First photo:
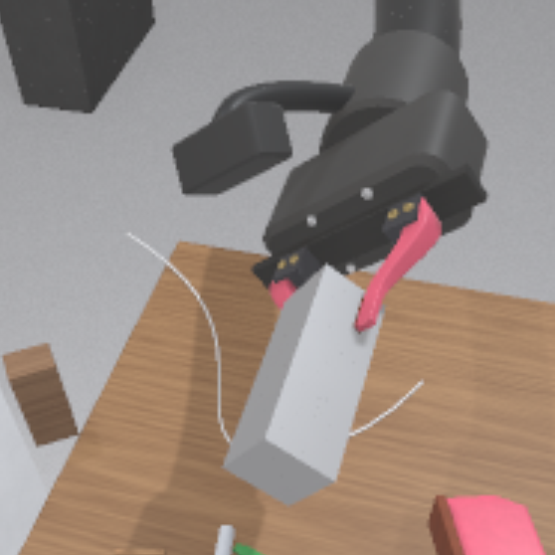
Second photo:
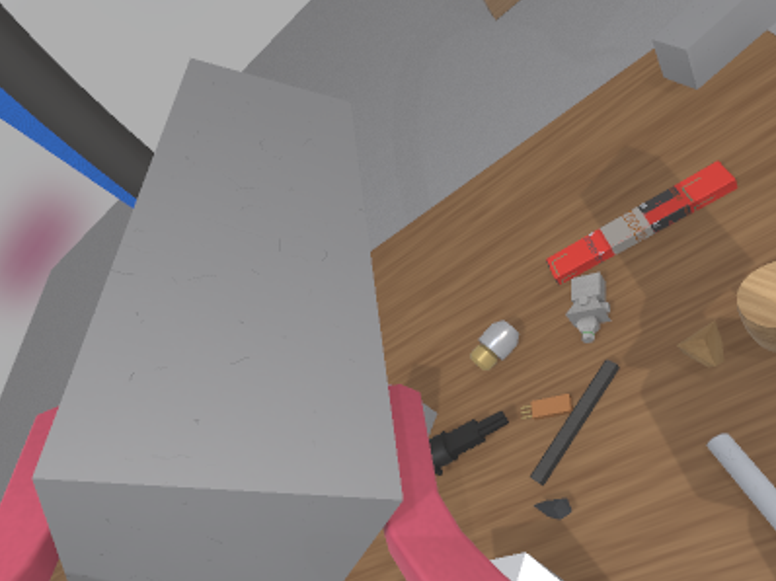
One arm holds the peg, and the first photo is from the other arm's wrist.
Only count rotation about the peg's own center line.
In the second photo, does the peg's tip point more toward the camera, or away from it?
away

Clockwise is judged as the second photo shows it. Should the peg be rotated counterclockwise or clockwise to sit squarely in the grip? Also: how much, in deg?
17° counterclockwise
